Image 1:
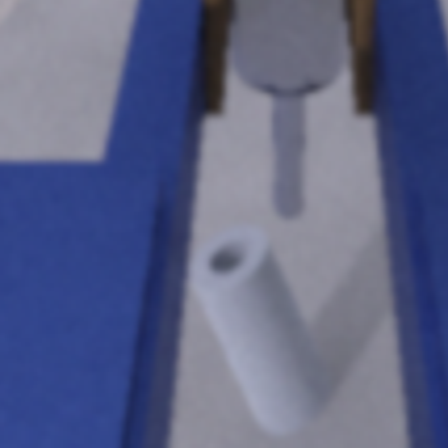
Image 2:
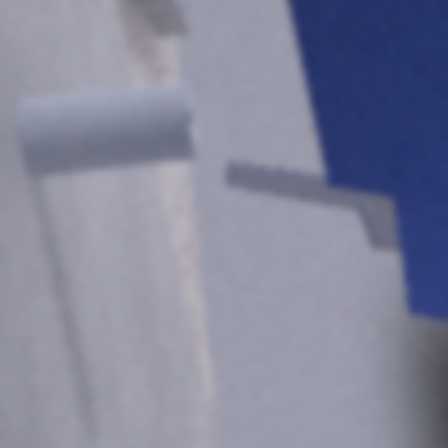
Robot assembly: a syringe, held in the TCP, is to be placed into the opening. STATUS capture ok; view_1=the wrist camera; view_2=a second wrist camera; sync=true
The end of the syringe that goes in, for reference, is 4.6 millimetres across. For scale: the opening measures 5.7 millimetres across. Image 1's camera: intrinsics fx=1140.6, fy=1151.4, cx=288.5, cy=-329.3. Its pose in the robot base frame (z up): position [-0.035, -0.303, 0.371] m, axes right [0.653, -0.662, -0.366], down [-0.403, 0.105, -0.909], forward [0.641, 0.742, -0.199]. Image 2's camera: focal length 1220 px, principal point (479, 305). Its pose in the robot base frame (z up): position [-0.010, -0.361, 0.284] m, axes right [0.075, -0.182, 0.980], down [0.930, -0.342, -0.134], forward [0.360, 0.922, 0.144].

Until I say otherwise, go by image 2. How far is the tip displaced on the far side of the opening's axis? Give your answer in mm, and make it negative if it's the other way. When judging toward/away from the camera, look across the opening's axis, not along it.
-6.5

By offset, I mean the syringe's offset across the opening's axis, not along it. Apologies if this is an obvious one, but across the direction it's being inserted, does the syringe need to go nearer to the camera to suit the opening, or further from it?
further

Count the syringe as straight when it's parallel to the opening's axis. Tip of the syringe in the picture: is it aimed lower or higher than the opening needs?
higher

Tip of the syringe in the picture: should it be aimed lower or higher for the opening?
lower

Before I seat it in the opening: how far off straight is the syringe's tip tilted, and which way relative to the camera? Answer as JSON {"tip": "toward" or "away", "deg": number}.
{"tip": "away", "deg": 16}

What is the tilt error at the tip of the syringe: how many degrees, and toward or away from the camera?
16° away from the camera
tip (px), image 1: (288, 208)
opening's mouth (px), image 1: (228, 256)
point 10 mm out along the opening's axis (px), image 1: (200, 195)
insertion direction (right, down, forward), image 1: [0.37, 0.91, 0.20]
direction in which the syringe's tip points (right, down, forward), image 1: [0.00, 0.96, 0.29]
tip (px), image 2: (228, 174)
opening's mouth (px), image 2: (192, 121)
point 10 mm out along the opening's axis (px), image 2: (259, 113)
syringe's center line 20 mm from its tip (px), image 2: (362, 196)
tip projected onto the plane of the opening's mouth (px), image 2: (197, 177)
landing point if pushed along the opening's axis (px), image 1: (301, 236)

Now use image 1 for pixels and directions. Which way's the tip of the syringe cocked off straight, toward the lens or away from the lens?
Away

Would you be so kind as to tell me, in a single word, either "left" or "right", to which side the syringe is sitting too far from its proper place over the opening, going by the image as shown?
right
